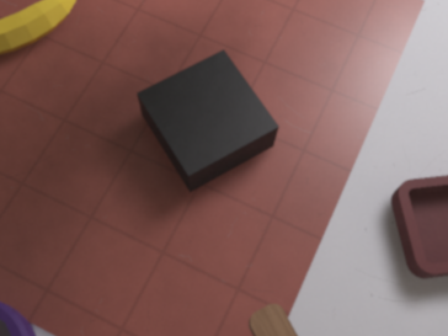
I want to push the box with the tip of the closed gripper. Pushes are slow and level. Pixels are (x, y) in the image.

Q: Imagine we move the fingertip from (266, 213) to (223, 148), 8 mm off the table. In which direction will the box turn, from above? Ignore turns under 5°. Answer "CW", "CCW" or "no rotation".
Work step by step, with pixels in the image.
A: In the image, it goes mostly up.
The center of mass is at (207, 120). Projected to the push's height, it's at (207, 125).
The push's line passes through the center of mass.
Pushing up, through the center of mass, slides it with almost no turn.
Answer: no rotation
